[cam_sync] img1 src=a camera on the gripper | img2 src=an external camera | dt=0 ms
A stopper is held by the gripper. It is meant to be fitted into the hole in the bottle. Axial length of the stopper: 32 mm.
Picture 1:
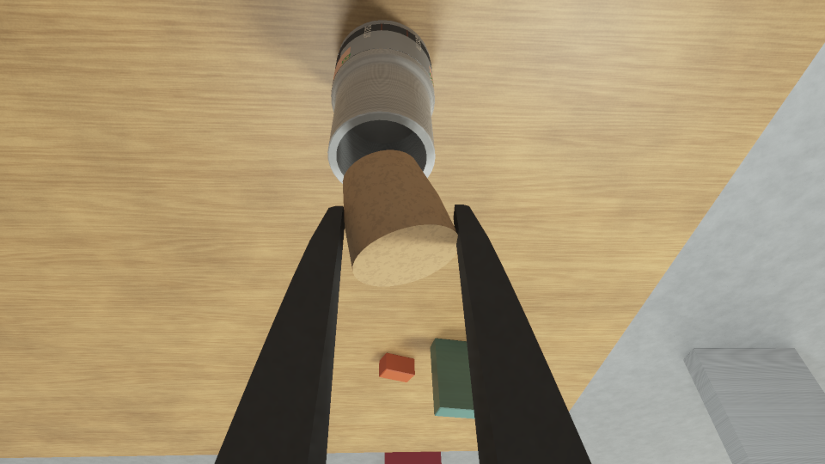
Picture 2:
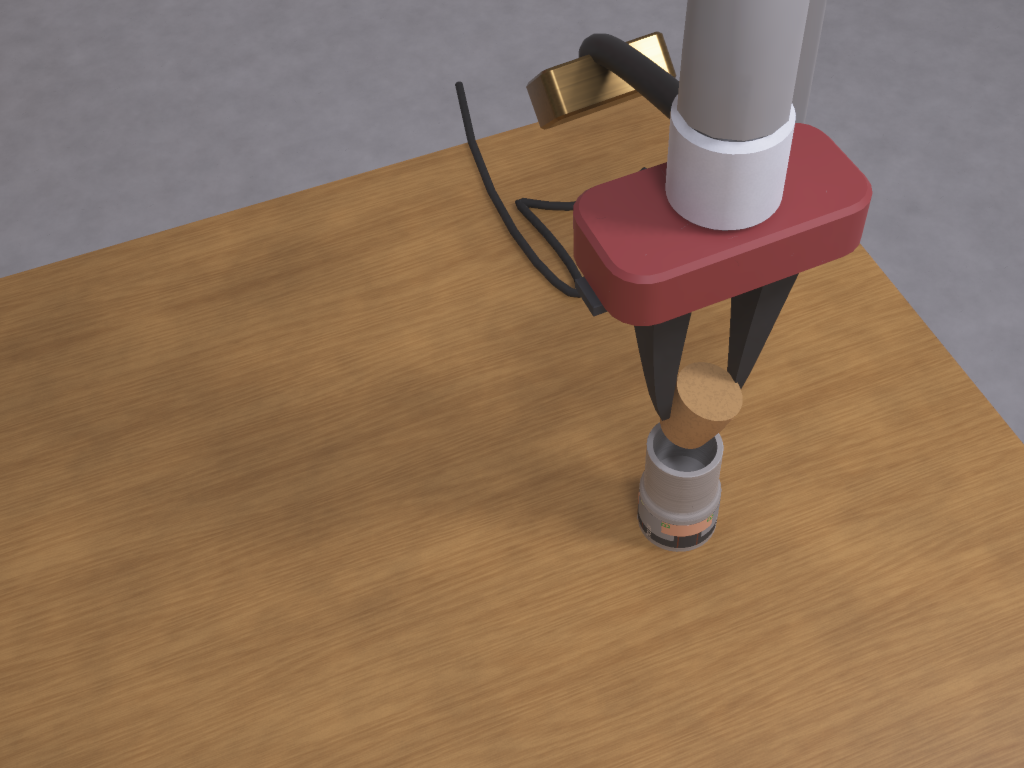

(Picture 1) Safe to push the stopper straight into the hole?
No. Swing the stopper's tail end 15.4 degrees to the left and 9.8 degrees nearer to the camera, pivoting on its leading end. Shift the stopper 2 mm further from the camera. Then guide it straight in.
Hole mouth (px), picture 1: (381, 159)
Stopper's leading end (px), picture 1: (380, 177)
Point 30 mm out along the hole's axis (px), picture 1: (380, 218)
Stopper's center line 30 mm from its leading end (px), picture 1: (405, 252)
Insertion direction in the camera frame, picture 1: [-0.03, -0.72, 0.69]
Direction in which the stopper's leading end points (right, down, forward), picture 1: [-0.28, -0.81, 0.52]
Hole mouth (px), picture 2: (685, 445)
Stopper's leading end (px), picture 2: (684, 426)
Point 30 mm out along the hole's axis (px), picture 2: (689, 409)
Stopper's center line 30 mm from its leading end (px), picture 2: (708, 393)
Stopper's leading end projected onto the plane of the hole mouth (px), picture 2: (682, 441)
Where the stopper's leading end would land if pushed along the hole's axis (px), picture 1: (381, 153)
